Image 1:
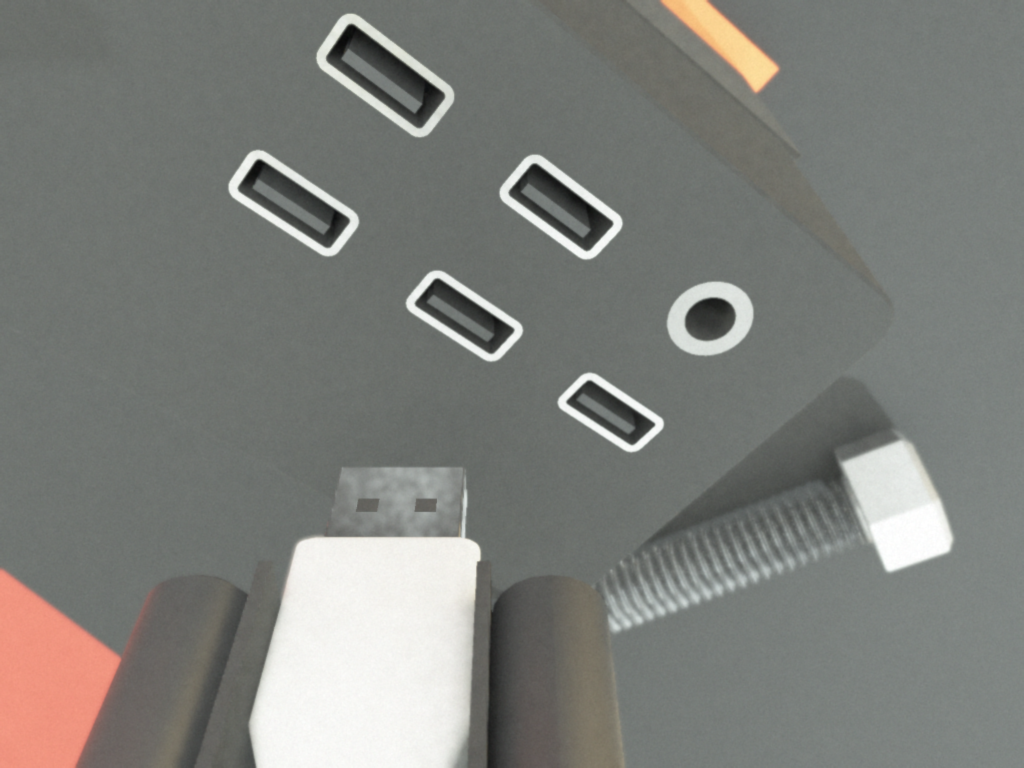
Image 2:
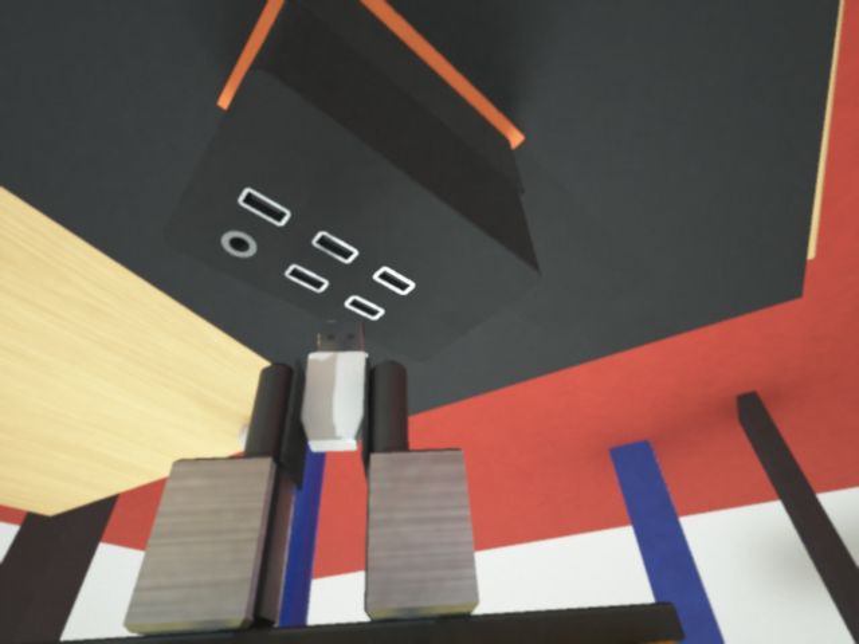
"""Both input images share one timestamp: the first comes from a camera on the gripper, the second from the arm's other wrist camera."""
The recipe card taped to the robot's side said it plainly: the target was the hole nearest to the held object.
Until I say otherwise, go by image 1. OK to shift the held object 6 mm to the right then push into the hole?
No. Twist the held object 39° clockwise, as seen from its tail end. Then make that move, and push it straight in.
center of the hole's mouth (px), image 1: [465, 317]
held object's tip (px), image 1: [404, 484]
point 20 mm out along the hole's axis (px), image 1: [462, 412]
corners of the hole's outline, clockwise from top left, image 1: [436, 275], [517, 329], [492, 356], [412, 304]
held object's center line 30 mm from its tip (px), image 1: [364, 755]
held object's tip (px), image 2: [342, 325]
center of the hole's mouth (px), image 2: [335, 247]
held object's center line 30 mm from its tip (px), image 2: [335, 421]
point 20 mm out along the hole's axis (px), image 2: [328, 291]
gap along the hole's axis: 33 mm
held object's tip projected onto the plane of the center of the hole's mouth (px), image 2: [352, 250]
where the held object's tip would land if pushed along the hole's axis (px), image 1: [421, 311]
